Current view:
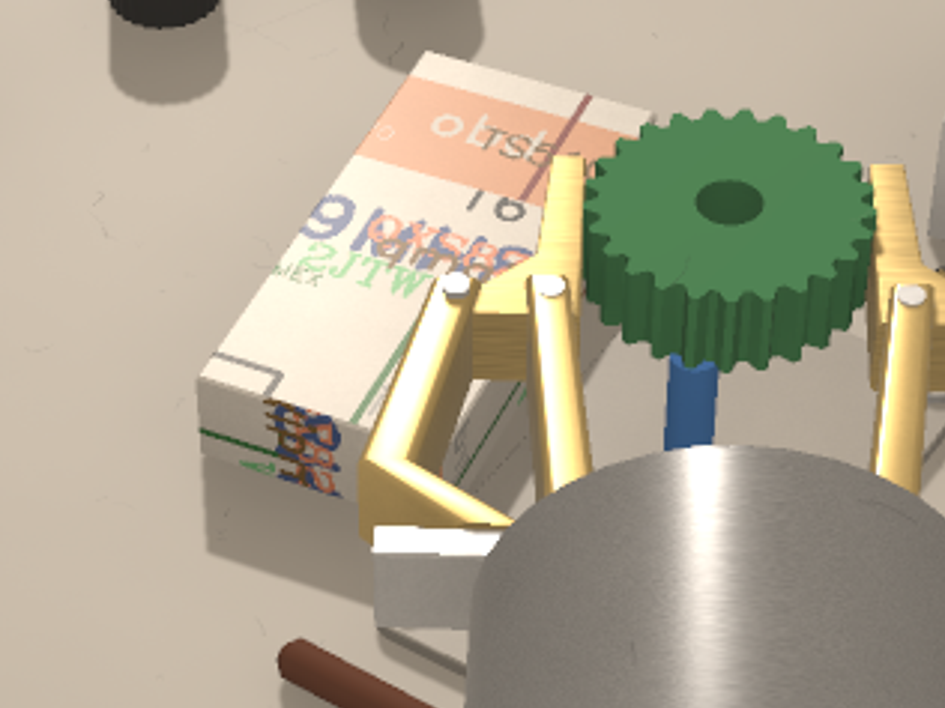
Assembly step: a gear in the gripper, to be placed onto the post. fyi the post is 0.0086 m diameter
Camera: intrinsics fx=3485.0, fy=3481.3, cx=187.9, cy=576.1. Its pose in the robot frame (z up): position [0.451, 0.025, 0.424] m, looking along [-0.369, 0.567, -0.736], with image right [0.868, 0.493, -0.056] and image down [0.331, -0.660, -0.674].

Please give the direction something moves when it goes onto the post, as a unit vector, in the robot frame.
[0.00, 0.00, -1.00]
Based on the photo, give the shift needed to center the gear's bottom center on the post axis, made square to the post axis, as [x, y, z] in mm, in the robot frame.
[-4.6, 1.2, 0.0]
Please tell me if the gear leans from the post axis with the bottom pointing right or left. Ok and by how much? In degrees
0°
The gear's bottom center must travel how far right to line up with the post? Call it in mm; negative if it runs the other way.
-4
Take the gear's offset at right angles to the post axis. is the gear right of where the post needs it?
yes
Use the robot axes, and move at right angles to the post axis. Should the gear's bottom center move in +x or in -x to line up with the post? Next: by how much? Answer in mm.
-x, 5 mm
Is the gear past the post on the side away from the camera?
No
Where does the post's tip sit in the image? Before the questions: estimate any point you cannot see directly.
[694, 353]
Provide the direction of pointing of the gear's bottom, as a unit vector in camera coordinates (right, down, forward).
[0.06, 0.67, 0.74]
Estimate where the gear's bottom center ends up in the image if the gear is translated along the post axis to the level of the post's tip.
[716, 366]
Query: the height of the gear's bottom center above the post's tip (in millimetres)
22 mm
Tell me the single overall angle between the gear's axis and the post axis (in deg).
0°
